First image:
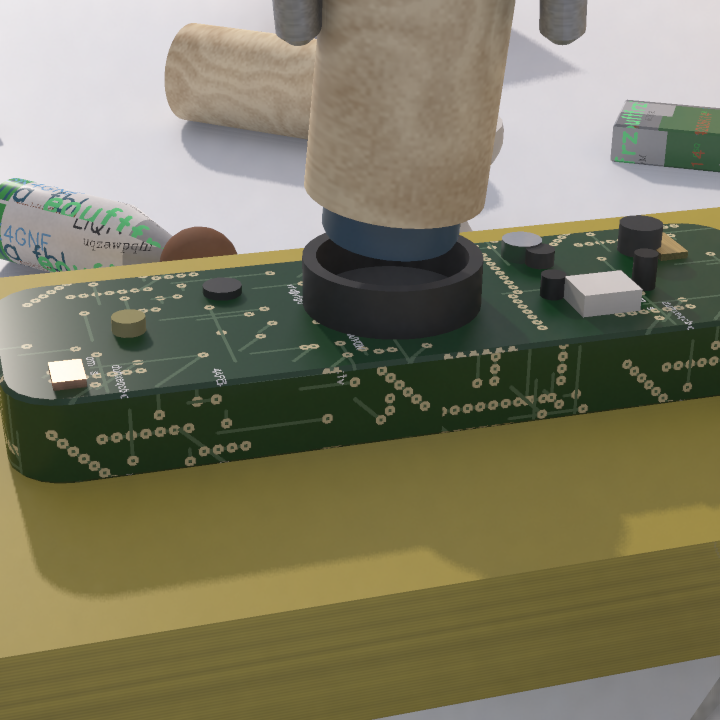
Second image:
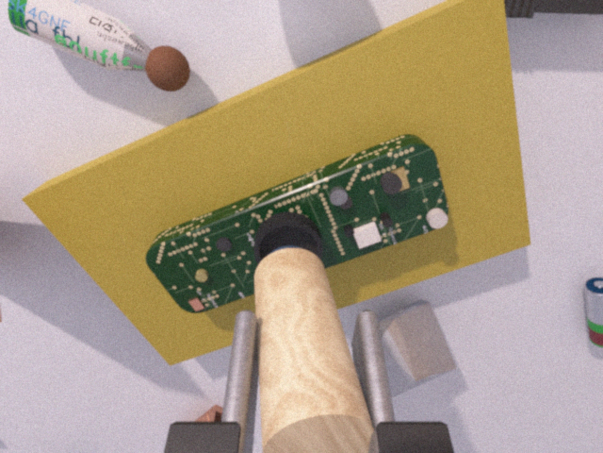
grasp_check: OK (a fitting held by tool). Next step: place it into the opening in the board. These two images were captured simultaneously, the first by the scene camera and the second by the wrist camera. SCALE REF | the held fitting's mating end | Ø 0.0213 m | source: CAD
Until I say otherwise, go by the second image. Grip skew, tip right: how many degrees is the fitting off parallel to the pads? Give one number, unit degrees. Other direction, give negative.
-8
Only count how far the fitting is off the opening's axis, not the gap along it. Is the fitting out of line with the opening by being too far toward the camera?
No
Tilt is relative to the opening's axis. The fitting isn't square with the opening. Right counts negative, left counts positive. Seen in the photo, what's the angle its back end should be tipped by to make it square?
5°
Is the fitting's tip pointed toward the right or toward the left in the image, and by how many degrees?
Toward the left, 5°
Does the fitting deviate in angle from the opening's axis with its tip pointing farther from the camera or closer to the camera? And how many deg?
2 degrees closer
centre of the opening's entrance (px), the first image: (392, 255)
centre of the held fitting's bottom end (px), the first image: (389, 232)
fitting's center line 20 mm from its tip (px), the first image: (404, 109)
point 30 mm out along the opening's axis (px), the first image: (396, 68)
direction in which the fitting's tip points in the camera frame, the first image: [-0.10, 0.87, 0.48]
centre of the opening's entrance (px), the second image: (288, 251)
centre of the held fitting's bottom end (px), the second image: (288, 266)
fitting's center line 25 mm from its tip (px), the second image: (295, 310)
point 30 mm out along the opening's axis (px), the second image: (289, 300)
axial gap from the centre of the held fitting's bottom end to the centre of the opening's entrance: 5.2 mm
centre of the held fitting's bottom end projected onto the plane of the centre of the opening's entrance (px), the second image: (288, 258)
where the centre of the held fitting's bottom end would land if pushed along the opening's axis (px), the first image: (389, 263)
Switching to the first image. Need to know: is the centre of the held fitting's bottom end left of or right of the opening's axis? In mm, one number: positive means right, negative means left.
-0.5
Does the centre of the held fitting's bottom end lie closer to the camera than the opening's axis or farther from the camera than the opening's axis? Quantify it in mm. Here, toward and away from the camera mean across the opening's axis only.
3.6 mm closer
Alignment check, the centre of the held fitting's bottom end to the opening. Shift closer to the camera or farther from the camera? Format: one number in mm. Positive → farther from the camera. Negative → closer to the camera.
3.6
